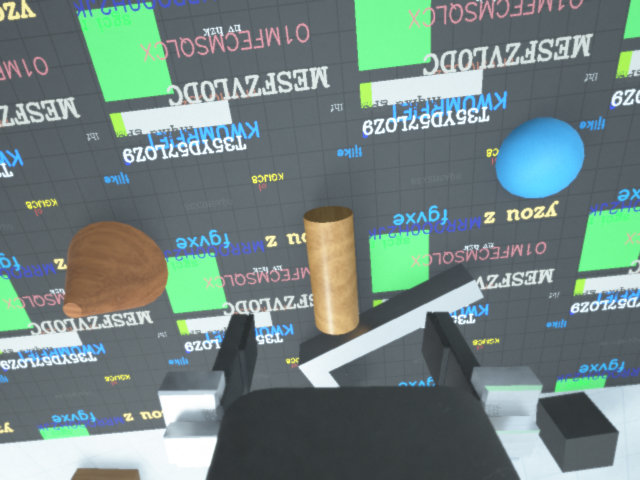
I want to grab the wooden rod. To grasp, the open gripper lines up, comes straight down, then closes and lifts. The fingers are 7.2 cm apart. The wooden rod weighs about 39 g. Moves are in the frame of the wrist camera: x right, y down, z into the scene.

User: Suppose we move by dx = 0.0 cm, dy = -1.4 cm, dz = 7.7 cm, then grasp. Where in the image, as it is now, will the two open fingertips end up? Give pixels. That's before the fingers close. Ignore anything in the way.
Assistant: [277, 280] and [389, 279]

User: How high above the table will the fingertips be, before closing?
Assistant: 3.1 cm

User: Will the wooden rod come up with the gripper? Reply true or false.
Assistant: false

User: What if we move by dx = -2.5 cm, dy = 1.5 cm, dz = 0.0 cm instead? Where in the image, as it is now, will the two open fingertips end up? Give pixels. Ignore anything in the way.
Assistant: [198, 369] and [365, 367]

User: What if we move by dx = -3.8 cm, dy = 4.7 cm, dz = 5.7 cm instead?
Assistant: [208, 388] and [331, 387]

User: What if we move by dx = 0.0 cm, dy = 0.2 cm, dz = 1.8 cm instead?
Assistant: [262, 328] and [412, 326]

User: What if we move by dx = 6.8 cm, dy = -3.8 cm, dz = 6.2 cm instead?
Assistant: [388, 243] and [507, 242]
